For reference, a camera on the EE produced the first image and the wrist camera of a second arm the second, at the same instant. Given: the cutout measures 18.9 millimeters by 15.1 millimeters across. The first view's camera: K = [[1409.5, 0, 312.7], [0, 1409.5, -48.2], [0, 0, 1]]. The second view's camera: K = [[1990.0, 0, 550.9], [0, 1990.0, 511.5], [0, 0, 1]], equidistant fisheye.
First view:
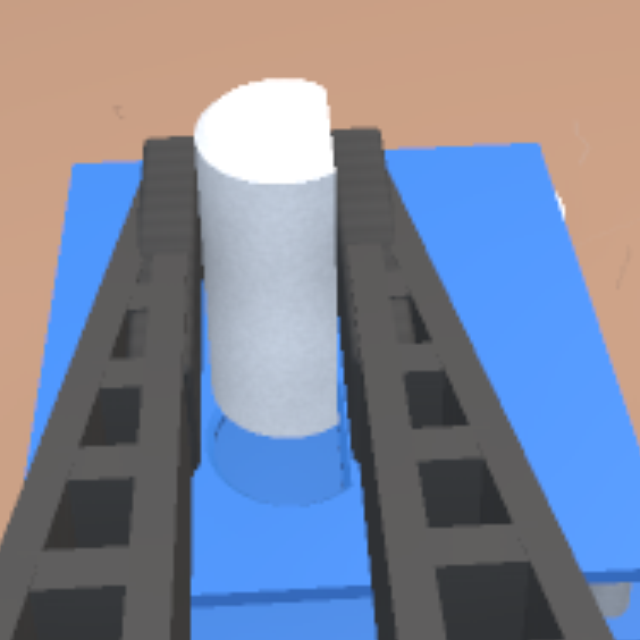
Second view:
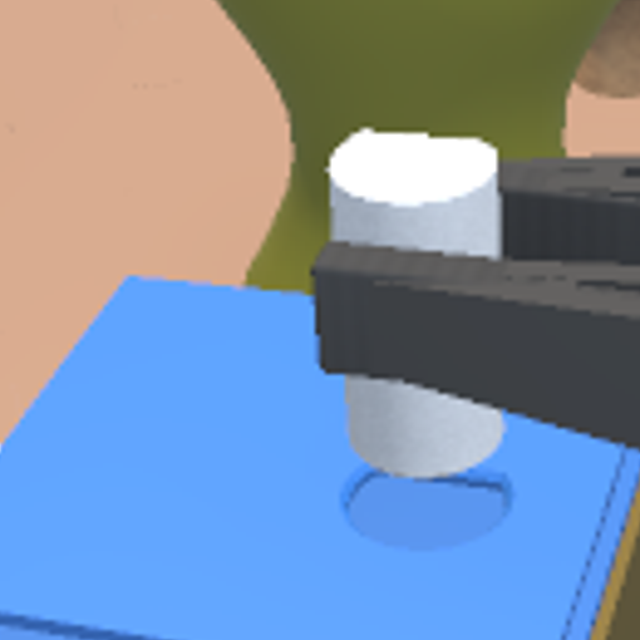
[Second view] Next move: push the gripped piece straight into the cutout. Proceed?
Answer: Yes. It's lined up and straight, so guide it straight in.
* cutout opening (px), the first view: [292, 435]
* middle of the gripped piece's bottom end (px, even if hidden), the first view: [289, 385]
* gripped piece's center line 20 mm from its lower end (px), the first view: [285, 251]
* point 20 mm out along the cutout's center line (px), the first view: [288, 308]
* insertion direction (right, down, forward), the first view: [0.01, 0.88, 0.48]
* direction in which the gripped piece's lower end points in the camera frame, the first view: [0.02, 0.88, 0.48]
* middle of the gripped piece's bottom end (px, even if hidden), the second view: [426, 438]
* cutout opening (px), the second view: [426, 496]
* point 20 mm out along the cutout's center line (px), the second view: [419, 355]
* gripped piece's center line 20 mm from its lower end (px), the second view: [419, 292]
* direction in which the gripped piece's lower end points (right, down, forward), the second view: [0.00, 0.79, 0.61]
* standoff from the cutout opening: 8.6 mm
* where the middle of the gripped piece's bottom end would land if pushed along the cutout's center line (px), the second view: [429, 497]
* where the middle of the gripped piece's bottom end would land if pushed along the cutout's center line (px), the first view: [291, 437]
